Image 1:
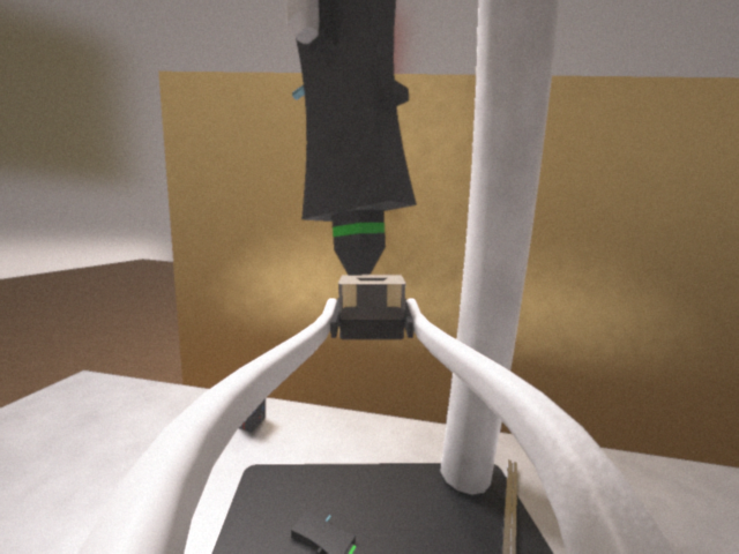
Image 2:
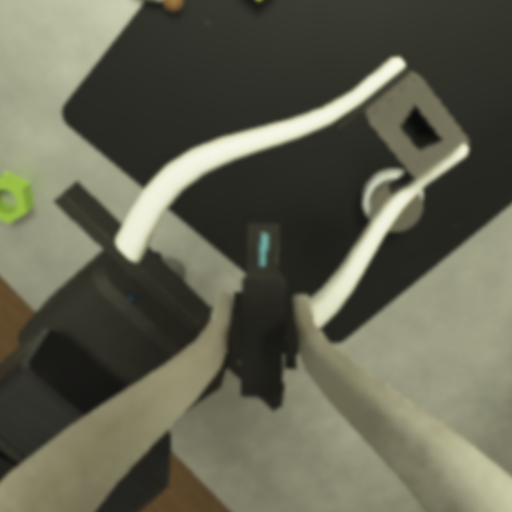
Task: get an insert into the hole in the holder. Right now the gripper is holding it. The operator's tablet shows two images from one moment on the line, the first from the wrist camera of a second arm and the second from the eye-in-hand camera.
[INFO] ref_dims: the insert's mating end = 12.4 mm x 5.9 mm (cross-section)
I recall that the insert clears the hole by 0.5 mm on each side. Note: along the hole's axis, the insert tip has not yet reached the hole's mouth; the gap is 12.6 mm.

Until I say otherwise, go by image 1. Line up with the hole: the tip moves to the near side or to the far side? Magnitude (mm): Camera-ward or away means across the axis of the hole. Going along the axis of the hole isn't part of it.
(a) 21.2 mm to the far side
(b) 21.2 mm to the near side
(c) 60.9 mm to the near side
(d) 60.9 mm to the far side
d

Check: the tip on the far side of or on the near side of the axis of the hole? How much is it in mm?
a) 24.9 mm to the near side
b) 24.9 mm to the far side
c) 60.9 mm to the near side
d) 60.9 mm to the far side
c

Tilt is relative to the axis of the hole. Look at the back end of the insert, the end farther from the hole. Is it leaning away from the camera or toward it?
Away

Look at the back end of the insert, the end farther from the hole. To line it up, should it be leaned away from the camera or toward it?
Toward it

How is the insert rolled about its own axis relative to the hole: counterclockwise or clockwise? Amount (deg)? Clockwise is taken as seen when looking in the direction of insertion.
clockwise, 43°

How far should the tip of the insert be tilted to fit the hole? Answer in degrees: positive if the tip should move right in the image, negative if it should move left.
-3°

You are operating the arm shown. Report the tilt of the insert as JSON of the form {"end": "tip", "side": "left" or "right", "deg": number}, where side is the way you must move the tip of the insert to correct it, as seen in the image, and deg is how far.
{"end": "tip", "side": "left", "deg": 3}
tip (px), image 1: (357, 275)
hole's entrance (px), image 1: (371, 279)
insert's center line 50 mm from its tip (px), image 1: (343, 38)
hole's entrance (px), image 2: (419, 130)
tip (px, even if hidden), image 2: (262, 256)
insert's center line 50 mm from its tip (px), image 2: (262, 313)
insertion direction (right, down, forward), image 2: [0.05, -0.41, 0.91]
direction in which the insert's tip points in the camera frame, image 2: [-0.01, -0.29, 0.96]
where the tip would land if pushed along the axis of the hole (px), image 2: (264, 241)
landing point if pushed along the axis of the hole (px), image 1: (358, 328)

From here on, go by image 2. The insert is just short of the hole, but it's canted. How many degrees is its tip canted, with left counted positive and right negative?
+5°
